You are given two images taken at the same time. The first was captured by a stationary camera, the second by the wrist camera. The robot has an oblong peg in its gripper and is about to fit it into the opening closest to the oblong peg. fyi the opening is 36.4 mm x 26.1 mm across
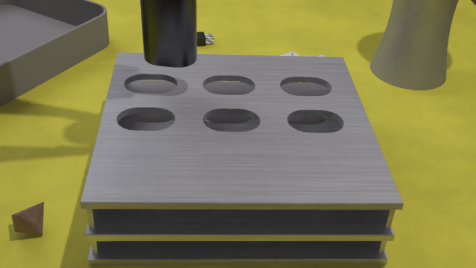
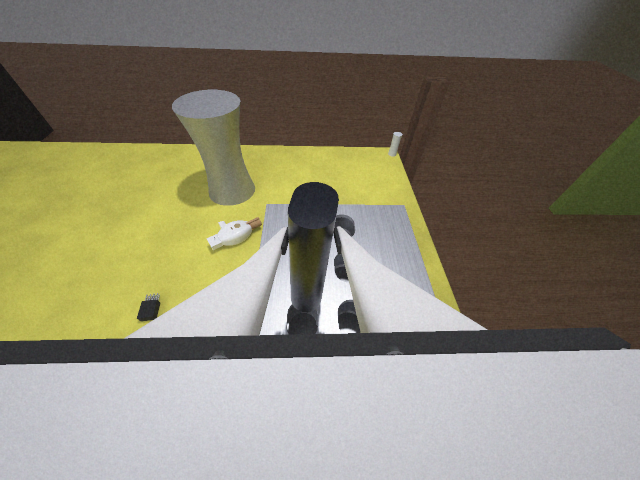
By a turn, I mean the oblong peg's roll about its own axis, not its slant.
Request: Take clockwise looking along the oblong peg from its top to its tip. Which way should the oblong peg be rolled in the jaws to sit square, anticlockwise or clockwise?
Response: Anticlockwise
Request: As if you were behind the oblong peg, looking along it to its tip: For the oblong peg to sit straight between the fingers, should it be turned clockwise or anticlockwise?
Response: Anticlockwise
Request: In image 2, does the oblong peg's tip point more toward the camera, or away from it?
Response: Away
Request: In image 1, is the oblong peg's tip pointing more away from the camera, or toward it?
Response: Away
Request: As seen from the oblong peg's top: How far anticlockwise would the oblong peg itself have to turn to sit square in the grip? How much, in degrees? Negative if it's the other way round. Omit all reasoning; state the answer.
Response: 10
